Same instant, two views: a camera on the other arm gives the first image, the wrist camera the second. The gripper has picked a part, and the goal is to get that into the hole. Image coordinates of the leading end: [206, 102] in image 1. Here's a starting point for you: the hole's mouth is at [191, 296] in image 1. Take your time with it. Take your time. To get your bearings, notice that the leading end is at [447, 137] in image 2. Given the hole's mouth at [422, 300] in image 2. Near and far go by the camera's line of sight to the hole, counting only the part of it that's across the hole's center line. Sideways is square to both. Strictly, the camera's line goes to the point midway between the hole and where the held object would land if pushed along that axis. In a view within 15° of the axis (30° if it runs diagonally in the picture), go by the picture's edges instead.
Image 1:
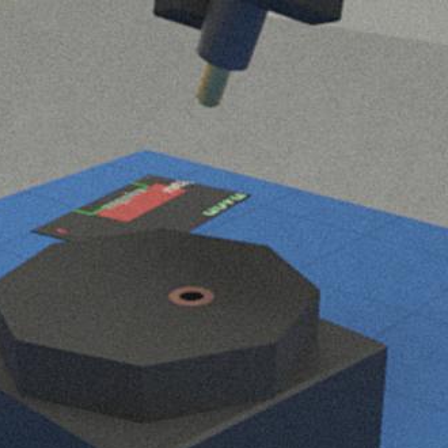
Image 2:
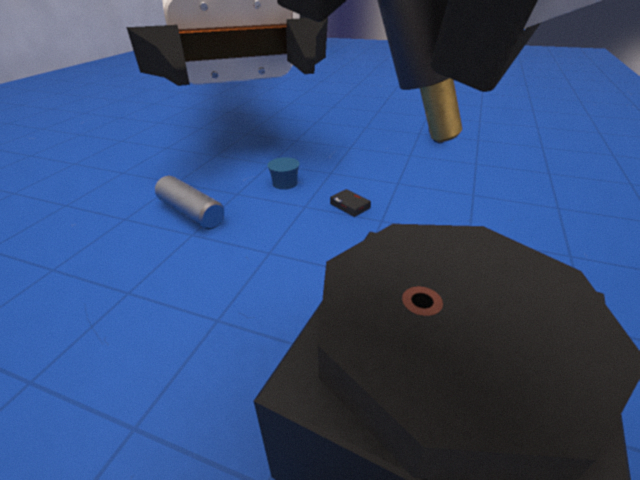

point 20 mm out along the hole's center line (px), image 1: [191, 213]
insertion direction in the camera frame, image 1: [-0.01, 0.90, 0.43]
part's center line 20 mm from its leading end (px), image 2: [422, 16]
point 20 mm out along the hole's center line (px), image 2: [435, 238]
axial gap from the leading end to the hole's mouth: 45 mm
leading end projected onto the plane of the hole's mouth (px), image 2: [414, 307]
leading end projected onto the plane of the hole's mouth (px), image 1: [205, 293]
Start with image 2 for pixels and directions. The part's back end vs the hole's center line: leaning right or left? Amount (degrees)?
left, 21 degrees
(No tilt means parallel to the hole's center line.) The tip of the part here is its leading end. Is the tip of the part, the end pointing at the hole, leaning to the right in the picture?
Yes
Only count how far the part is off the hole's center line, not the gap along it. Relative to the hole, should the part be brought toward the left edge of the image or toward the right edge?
It should be brought toward the right edge.
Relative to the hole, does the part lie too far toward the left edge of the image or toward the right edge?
It lies too far toward the left edge.
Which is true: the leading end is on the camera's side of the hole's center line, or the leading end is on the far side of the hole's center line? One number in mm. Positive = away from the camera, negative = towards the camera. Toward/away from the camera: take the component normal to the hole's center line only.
-3
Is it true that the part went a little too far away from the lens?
No
